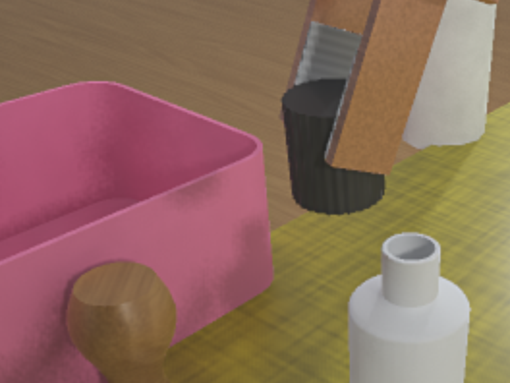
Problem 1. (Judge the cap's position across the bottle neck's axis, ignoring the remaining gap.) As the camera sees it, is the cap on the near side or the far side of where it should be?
the near side

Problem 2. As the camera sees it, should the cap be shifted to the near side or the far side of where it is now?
the far side

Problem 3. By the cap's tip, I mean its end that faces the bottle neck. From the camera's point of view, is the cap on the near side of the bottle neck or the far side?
The near side.

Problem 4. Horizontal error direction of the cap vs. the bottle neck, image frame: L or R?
L

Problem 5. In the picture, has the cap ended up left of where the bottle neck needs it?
Yes

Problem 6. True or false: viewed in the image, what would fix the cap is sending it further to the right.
True

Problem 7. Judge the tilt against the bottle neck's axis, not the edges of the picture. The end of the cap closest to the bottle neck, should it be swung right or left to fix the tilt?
It should be swung left.

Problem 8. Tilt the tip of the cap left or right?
Left
